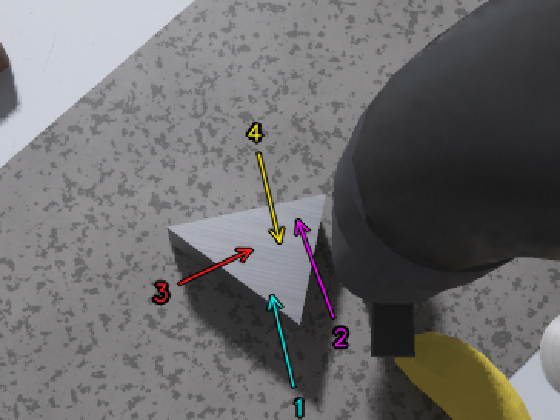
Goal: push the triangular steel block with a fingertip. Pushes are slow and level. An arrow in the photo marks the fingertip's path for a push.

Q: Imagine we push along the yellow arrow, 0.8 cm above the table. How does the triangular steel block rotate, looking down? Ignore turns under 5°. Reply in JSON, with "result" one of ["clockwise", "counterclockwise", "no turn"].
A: {"result": "clockwise"}
